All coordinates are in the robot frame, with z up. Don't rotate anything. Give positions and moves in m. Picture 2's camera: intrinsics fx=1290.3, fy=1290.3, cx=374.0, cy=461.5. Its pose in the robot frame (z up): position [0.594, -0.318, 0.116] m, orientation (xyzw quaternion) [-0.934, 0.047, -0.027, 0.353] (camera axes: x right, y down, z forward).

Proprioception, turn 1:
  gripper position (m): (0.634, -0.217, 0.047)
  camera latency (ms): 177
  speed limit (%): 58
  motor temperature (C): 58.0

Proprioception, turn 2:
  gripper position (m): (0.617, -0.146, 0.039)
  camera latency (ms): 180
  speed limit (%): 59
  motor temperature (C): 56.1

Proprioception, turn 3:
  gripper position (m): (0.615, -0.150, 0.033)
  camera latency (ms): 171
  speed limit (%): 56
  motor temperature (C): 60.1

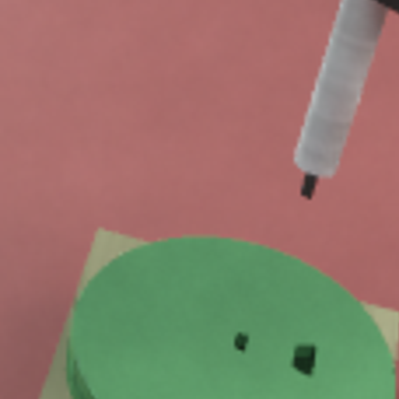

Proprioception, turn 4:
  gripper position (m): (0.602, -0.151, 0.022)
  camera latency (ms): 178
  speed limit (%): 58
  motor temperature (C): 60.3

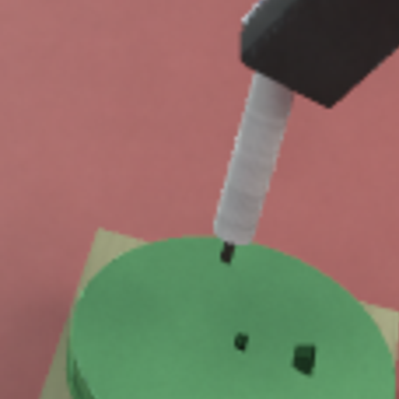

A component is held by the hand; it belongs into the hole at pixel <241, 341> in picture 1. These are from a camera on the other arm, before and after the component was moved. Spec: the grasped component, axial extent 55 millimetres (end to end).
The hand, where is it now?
(0.602, -0.151, 0.022)
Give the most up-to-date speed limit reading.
58%
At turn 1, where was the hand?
(0.634, -0.217, 0.047)
